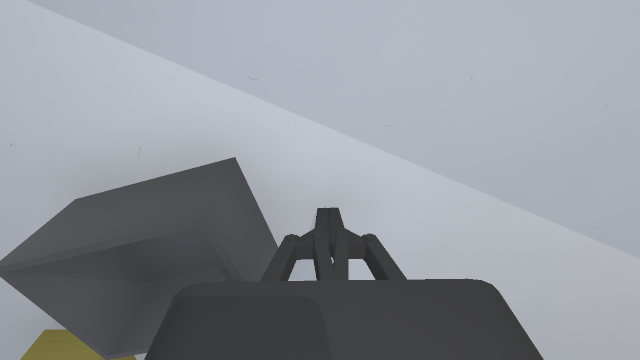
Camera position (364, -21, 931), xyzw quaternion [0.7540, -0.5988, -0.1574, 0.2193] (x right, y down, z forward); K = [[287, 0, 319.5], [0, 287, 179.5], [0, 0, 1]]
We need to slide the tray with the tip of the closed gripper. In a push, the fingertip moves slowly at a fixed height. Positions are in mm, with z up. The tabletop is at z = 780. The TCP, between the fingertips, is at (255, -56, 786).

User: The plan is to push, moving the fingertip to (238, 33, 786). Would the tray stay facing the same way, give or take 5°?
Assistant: No

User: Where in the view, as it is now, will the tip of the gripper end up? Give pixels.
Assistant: (182, 211)

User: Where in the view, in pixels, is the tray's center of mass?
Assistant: (173, 253)

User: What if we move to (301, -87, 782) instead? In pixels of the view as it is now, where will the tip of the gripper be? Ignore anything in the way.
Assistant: (397, 157)

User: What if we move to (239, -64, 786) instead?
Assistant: (332, 235)

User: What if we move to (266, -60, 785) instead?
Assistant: (337, 200)
